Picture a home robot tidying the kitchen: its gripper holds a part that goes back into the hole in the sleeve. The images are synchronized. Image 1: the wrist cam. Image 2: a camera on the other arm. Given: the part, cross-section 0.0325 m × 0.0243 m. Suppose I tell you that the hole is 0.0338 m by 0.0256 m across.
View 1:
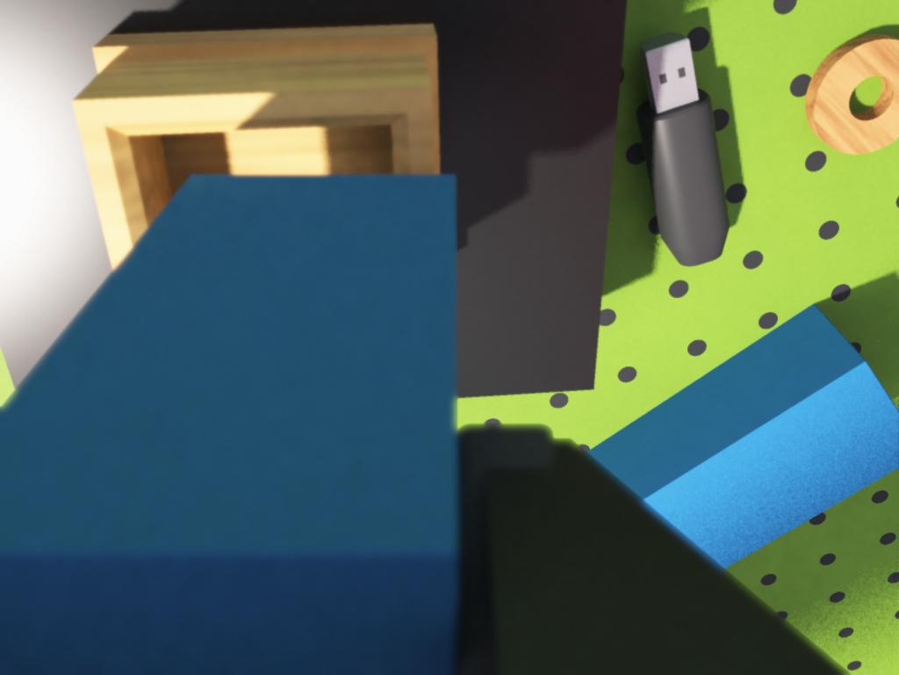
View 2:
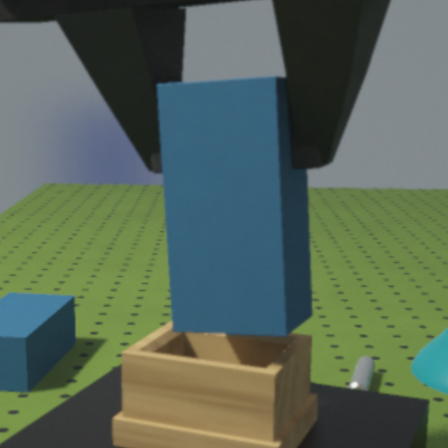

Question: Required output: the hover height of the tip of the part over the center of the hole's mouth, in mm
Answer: 7.4

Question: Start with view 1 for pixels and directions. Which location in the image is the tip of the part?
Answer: (330, 264)

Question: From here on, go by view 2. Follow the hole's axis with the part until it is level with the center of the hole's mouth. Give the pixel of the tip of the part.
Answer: (243, 349)

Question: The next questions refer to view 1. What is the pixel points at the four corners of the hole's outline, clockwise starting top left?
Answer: (124, 140), (392, 129), (401, 302), (162, 316)

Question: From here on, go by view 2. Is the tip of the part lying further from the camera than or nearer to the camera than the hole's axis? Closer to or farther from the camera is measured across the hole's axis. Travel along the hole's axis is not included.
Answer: nearer

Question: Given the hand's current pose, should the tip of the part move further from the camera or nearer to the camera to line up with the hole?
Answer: further

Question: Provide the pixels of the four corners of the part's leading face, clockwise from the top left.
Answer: (172, 332), (207, 313), (312, 316), (286, 337)

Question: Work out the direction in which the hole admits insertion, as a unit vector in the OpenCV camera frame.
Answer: [-0.02, 0.97, 0.23]

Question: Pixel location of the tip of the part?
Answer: (244, 324)

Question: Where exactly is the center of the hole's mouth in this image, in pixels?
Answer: (220, 343)

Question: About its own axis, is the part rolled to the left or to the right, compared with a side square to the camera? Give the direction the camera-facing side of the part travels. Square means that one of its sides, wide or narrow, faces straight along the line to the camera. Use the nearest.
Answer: left

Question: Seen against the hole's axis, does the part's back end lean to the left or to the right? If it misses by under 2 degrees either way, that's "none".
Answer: left

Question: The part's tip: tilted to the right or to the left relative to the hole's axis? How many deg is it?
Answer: 4 degrees right

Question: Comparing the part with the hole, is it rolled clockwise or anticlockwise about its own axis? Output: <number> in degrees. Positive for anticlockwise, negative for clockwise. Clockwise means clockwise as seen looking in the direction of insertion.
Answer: -1

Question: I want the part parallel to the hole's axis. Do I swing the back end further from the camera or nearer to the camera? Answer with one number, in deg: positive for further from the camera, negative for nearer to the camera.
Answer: -4

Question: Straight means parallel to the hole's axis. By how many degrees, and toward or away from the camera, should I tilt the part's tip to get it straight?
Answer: 4 degrees, away from the camera.

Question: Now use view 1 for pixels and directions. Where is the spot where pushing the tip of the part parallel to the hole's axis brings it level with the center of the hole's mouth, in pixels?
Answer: (332, 240)

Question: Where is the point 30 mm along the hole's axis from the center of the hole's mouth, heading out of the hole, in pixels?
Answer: (246, 344)

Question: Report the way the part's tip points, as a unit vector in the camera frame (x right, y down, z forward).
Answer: [0.00, -0.48, 0.88]

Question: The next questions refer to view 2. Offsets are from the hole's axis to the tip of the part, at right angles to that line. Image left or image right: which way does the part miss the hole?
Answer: Image right

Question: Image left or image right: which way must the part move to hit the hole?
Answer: Image left

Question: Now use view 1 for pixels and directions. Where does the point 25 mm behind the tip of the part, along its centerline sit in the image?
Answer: (300, 363)

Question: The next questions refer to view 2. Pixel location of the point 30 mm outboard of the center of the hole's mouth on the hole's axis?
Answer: (221, 240)

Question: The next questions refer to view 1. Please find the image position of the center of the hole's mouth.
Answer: (272, 227)
